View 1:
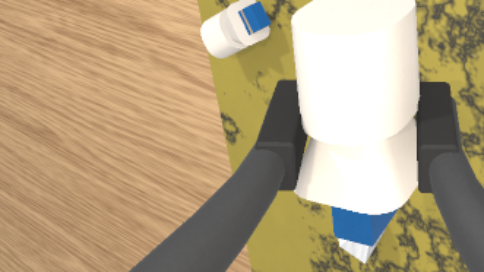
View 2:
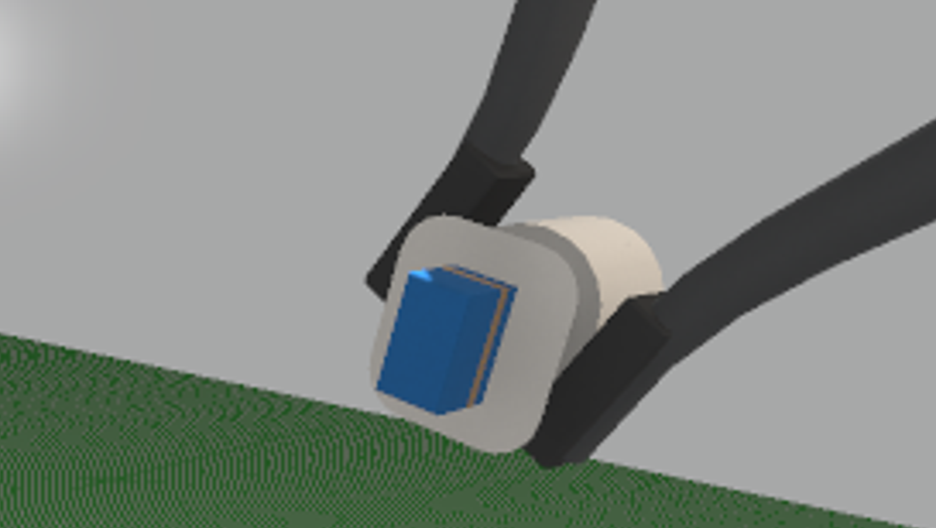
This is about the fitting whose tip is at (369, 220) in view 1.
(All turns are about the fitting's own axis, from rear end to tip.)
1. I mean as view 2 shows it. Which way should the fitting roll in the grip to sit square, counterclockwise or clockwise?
Clockwise
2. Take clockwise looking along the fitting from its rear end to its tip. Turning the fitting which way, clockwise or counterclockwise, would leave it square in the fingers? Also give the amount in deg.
23 deg counterclockwise
